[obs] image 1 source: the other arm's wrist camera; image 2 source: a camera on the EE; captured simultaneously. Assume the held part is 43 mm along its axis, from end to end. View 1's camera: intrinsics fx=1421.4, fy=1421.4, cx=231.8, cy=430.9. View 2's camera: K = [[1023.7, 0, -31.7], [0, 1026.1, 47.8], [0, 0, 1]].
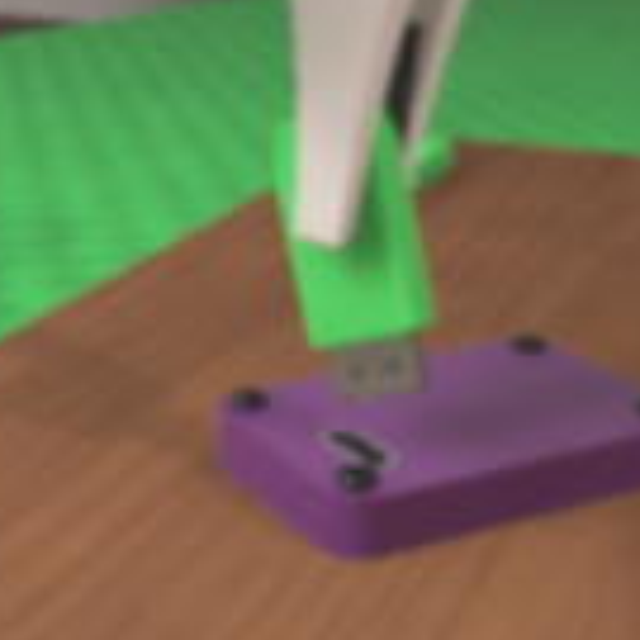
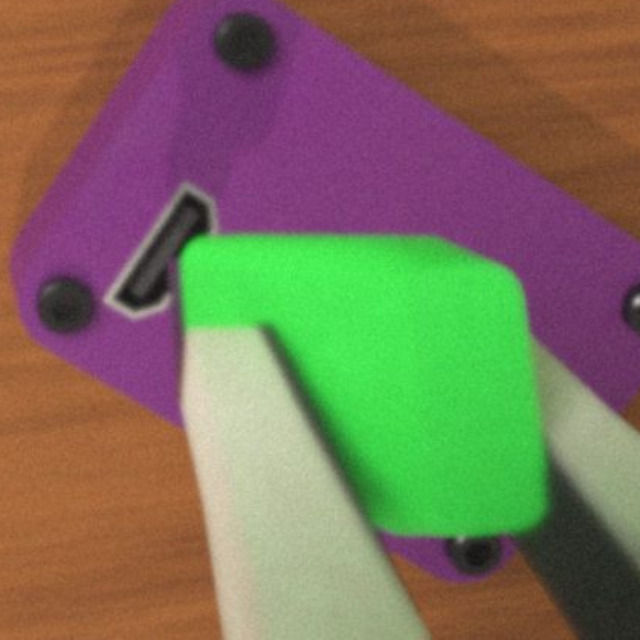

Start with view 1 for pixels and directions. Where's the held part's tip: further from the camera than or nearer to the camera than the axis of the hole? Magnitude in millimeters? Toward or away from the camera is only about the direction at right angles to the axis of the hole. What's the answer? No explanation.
1.4 mm nearer

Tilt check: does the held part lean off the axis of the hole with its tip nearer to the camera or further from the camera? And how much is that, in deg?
15° nearer

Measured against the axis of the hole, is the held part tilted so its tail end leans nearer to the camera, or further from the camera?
Further

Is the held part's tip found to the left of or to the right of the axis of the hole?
Right

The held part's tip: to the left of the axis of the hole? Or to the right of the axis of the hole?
Right

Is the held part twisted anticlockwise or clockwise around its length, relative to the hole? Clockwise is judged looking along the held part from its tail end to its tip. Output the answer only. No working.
Anticlockwise

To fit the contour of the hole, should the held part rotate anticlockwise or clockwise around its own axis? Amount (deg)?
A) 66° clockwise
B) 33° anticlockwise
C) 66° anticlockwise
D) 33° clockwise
D

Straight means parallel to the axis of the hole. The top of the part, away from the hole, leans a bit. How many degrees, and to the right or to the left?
14° to the left

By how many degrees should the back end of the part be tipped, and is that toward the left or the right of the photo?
14°, toward the right.
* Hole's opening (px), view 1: (360, 448)
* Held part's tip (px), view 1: (386, 395)
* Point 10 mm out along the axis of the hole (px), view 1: (362, 388)
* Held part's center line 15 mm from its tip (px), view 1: (365, 297)
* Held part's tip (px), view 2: (192, 328)
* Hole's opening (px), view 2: (167, 255)
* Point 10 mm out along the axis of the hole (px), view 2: (192, 292)
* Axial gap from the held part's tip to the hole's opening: 9.6 mm
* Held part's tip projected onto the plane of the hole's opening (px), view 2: (168, 290)
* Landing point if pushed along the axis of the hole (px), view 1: (384, 453)

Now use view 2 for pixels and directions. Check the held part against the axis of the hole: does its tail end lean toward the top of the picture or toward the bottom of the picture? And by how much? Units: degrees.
19° up

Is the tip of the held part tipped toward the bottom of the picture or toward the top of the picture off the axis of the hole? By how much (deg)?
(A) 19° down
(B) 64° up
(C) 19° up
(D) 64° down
A
